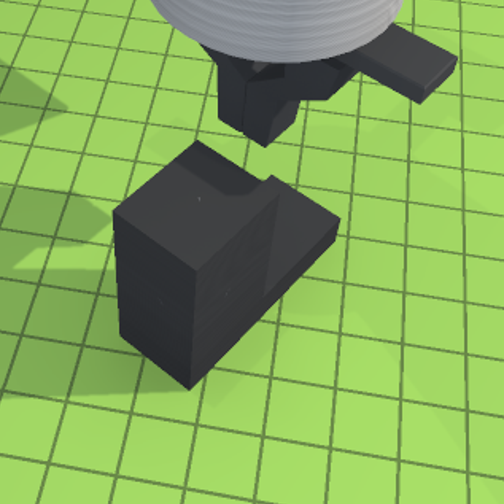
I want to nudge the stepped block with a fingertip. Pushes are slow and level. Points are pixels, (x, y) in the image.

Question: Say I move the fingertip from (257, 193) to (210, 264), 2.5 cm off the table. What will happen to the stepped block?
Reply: It slides along with almost no turn.
